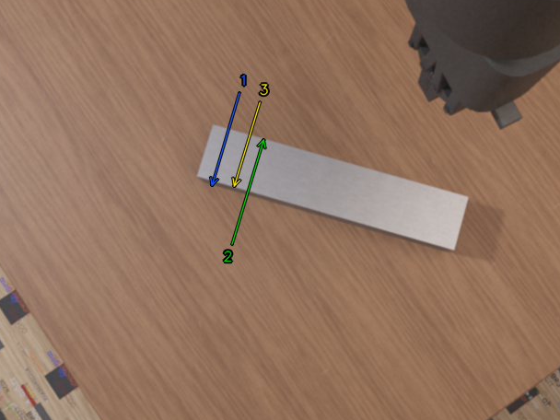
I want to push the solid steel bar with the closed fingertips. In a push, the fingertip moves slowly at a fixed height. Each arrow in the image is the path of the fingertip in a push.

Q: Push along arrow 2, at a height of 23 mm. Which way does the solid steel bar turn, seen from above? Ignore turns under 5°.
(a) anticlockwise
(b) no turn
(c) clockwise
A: c
